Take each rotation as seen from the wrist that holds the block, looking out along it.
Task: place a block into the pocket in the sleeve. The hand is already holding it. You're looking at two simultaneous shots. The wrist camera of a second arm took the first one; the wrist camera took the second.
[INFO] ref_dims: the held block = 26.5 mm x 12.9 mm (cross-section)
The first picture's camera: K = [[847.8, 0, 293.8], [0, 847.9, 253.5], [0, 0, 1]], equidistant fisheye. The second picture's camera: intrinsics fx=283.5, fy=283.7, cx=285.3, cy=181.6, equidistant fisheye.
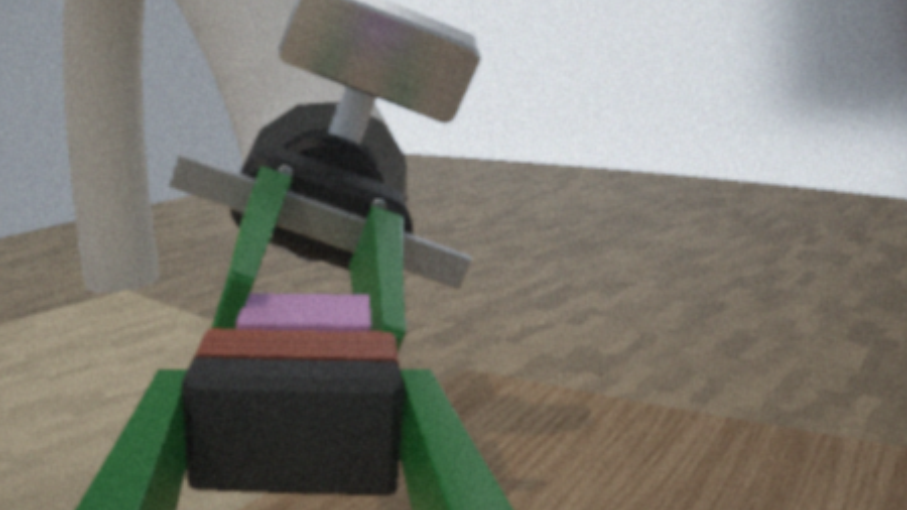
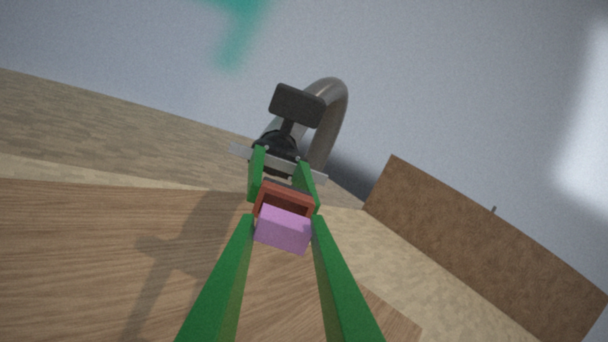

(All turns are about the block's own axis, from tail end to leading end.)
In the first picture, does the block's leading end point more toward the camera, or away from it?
Toward
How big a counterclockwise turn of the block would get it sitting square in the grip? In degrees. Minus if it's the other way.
19.3
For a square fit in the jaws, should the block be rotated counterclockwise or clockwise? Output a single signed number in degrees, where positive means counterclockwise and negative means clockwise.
19.3
